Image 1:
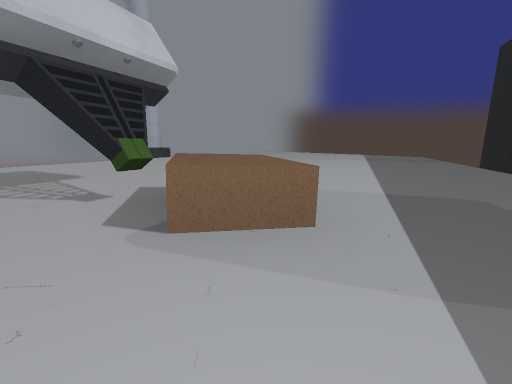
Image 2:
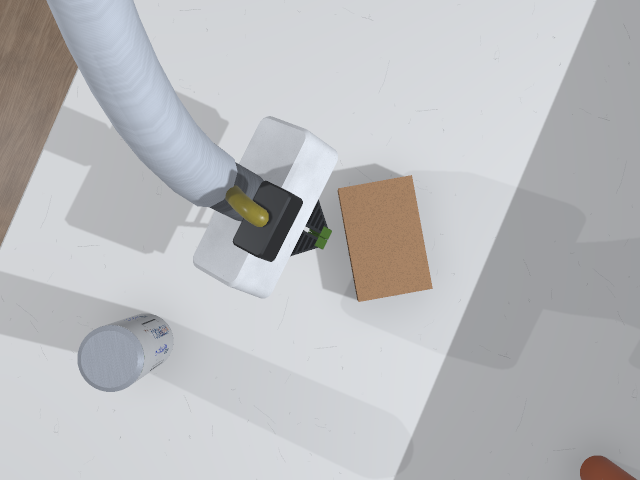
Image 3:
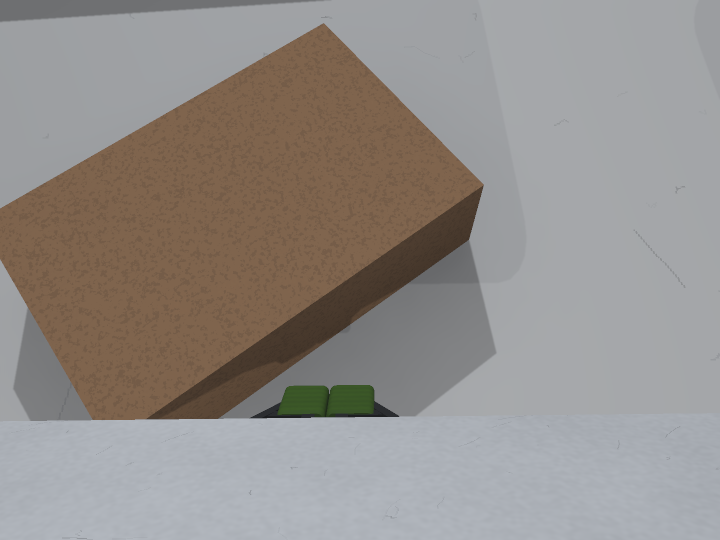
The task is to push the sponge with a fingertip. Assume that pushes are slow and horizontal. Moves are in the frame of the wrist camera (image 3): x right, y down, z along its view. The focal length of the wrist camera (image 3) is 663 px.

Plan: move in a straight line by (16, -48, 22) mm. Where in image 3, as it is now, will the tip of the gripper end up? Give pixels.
(397, 209)

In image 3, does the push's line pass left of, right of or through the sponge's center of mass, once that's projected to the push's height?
Right of it

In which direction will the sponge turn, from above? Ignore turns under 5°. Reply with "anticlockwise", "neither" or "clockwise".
anticlockwise

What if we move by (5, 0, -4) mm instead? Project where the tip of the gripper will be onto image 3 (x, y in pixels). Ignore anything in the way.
(351, 418)

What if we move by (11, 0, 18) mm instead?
(377, 399)
